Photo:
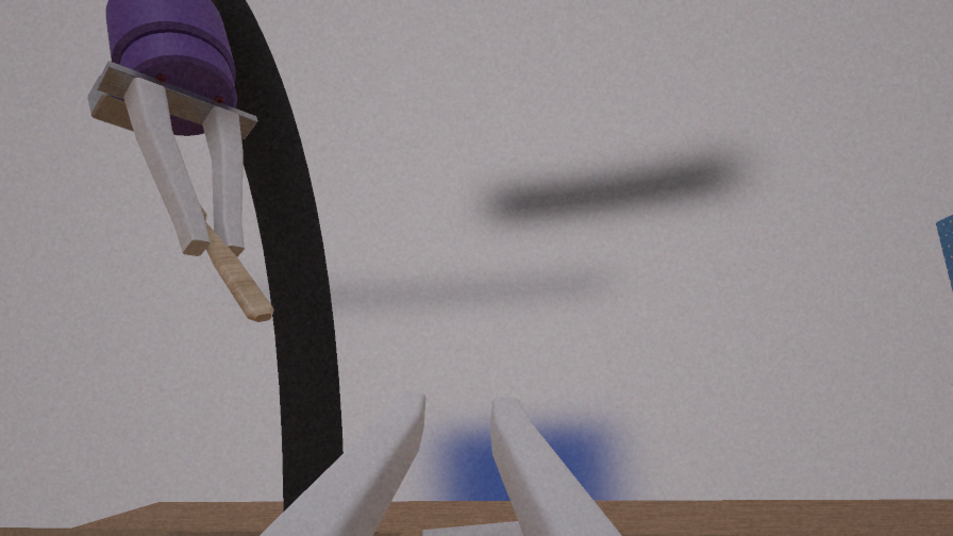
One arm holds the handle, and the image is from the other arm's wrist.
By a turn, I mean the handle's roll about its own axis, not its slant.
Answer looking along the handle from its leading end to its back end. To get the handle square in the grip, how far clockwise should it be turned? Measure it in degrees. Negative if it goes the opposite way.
+15.5
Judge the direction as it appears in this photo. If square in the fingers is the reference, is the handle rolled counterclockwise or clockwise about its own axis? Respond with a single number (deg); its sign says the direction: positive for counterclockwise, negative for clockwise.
+15.5
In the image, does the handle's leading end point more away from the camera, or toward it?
Toward
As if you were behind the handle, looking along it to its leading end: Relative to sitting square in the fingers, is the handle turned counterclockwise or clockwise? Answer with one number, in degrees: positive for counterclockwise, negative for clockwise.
-15.5
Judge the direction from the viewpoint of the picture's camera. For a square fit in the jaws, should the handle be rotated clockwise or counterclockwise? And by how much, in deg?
Clockwise, 15.5°
